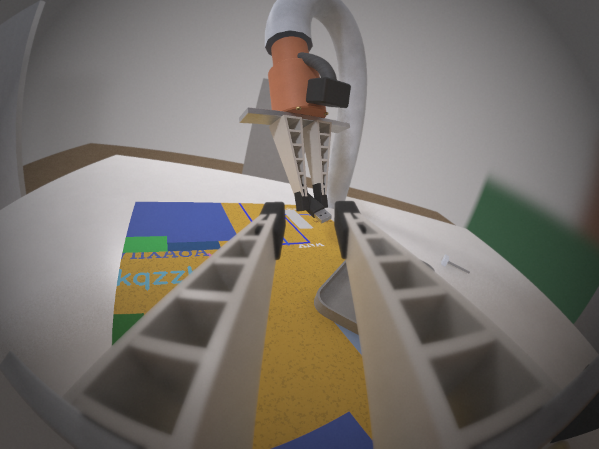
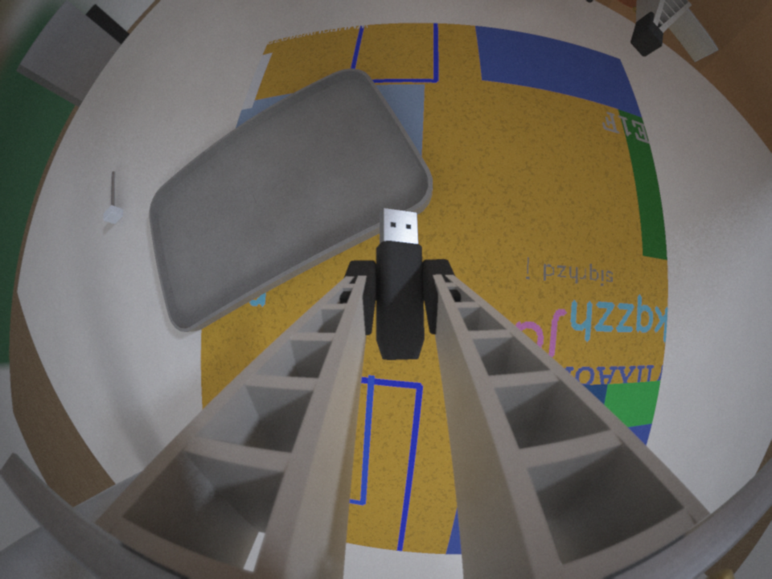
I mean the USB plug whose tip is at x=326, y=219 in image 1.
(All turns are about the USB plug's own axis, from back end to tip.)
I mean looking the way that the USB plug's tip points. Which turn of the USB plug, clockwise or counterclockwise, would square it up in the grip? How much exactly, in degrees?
counterclockwise, 20°
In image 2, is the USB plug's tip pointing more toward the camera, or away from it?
away
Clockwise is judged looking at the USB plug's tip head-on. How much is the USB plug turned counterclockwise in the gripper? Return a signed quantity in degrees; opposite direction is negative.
20
